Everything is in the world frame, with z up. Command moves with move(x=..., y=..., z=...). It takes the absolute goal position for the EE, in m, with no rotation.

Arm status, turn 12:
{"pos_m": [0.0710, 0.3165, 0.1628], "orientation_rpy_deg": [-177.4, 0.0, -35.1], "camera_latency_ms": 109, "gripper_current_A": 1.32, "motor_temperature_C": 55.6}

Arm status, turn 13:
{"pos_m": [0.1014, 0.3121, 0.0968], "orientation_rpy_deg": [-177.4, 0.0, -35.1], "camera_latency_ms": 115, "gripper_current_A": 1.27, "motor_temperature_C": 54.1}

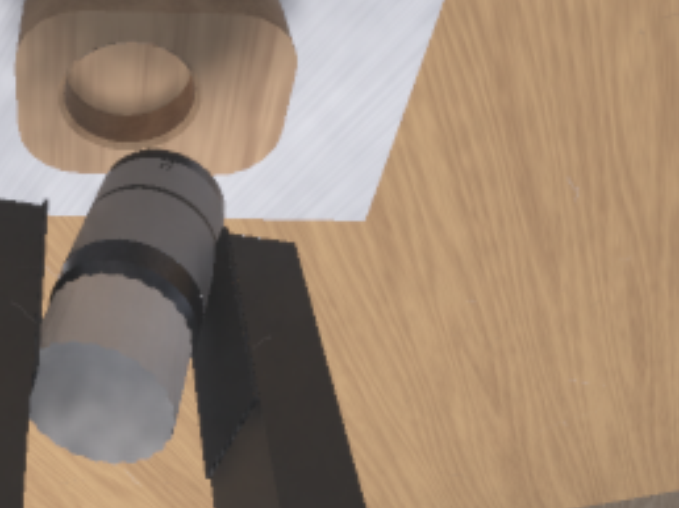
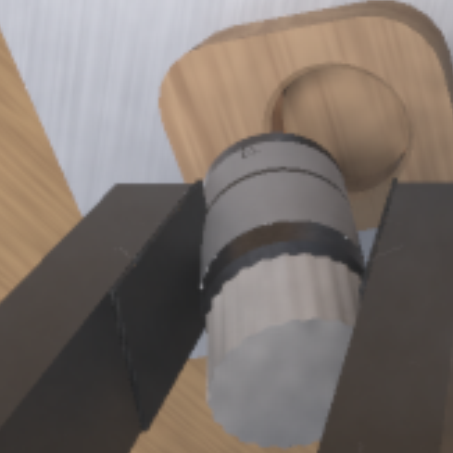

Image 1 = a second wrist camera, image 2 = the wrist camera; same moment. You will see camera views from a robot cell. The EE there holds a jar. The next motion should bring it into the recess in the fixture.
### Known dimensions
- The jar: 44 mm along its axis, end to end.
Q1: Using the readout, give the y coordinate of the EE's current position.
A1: 0.3121 m
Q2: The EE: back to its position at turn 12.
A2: move(x=0.0710, y=0.3165, z=0.1628)
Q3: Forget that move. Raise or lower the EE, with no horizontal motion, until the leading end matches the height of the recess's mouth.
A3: move(x=0.1014, y=0.3121, z=0.0737)
